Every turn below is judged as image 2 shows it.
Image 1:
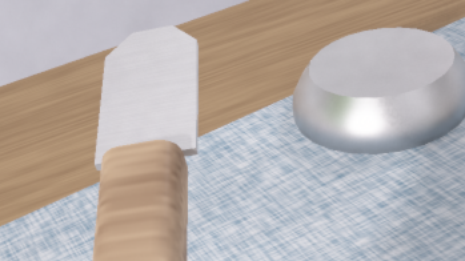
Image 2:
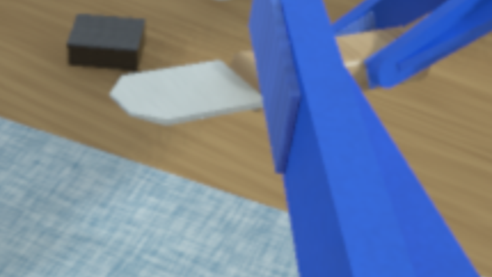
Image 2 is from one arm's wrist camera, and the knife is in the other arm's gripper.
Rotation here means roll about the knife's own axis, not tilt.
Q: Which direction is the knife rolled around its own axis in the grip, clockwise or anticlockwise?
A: clockwise
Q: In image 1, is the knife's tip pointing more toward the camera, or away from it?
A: away
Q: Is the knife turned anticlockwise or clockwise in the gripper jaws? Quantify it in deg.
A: clockwise, 15 degrees
